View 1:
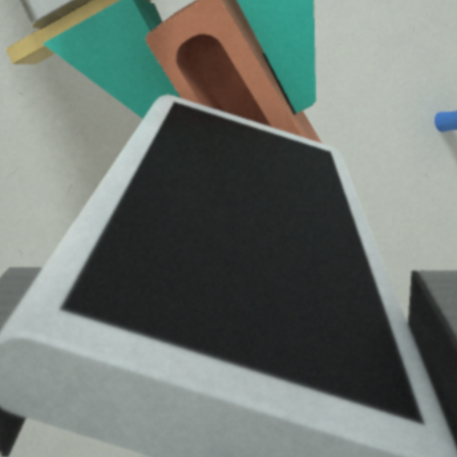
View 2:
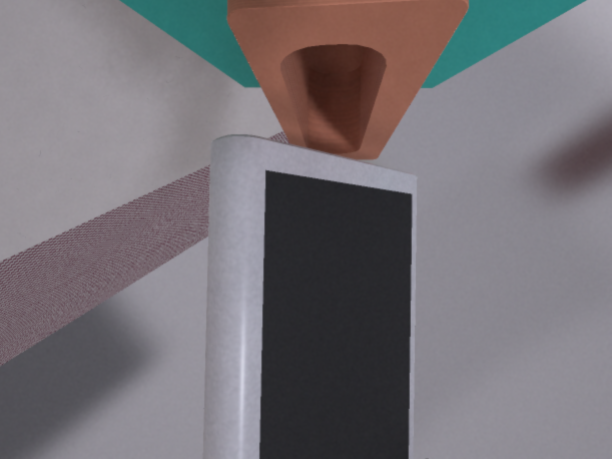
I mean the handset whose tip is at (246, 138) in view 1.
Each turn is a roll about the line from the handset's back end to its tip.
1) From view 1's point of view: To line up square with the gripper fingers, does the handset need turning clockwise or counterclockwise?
counterclockwise
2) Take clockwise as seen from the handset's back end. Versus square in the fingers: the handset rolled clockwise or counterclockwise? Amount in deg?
clockwise, 18°
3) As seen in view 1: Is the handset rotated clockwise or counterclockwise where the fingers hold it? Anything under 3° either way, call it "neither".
clockwise
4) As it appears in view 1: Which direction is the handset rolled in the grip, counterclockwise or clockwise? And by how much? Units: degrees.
clockwise, 18°
